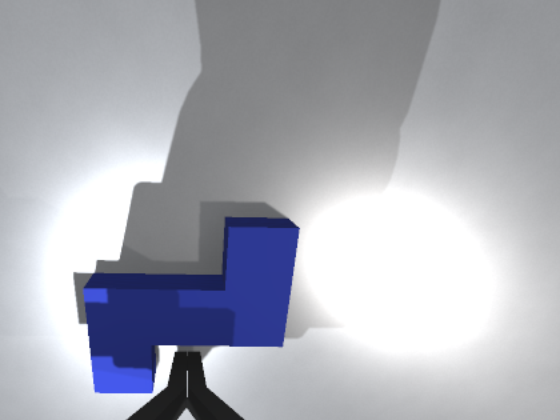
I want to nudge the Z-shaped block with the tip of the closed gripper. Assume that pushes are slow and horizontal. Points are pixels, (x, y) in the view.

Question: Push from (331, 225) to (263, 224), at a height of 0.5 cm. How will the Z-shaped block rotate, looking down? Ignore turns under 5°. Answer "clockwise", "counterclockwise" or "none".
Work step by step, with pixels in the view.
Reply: In the view, it goes mostly left.
The center of mass is at (187, 309).
The push's line passes above the center of mass.
Pushing left, above the center of mass, turns it counterclockwise.
Answer: counterclockwise
